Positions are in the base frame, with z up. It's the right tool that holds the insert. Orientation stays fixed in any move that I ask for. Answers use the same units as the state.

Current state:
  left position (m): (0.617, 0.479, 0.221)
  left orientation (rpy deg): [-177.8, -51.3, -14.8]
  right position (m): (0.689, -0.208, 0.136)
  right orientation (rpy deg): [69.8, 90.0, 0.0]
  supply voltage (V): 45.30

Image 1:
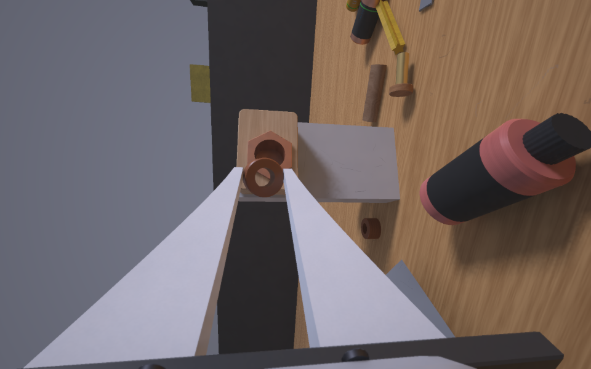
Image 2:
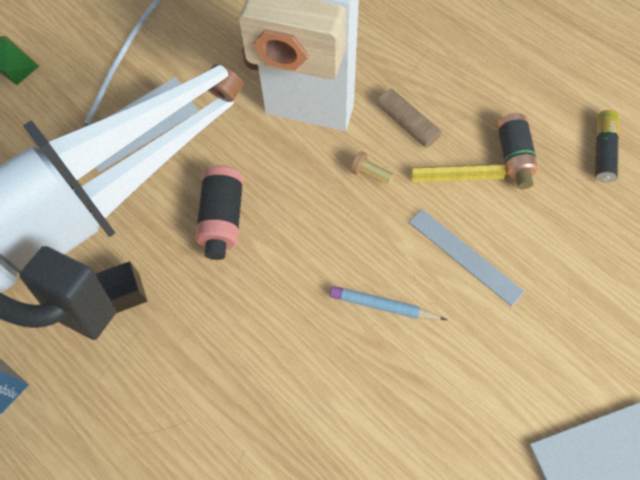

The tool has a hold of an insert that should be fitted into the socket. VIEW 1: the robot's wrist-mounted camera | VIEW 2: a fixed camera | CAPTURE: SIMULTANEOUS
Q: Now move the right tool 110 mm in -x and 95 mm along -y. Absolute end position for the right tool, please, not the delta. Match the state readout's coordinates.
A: (0.579, -0.303, 0.136)
